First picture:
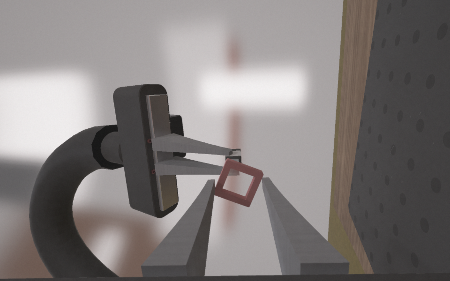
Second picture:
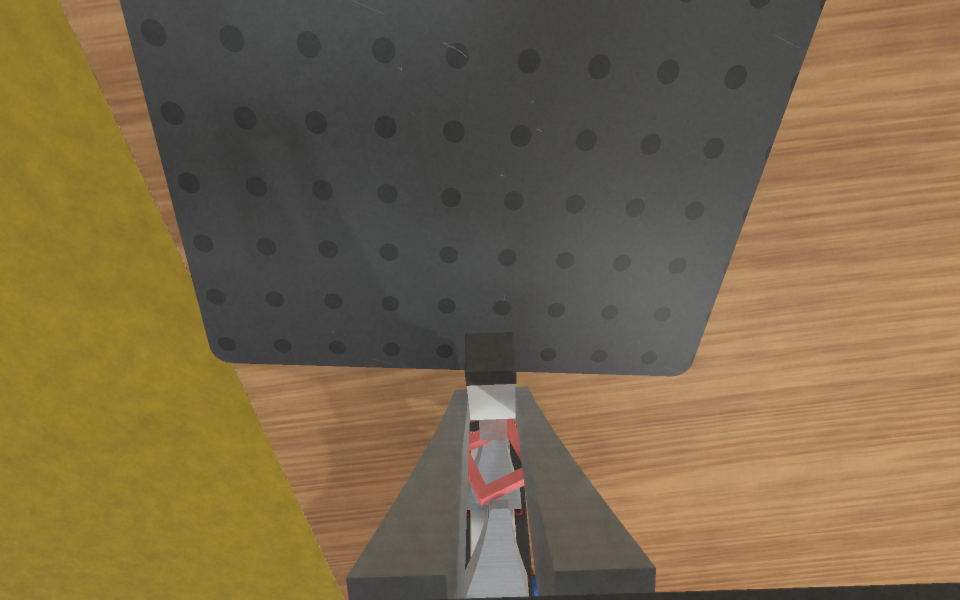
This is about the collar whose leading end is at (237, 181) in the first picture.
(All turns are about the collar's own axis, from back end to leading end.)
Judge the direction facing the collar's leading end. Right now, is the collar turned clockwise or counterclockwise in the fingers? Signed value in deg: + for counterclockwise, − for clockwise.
24.0

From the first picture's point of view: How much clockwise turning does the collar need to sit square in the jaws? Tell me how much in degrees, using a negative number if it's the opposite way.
-24.0

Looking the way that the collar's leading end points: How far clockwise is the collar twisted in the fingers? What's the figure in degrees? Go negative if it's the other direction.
24.0

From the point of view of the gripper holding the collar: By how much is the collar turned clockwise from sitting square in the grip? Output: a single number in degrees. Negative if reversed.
24.0
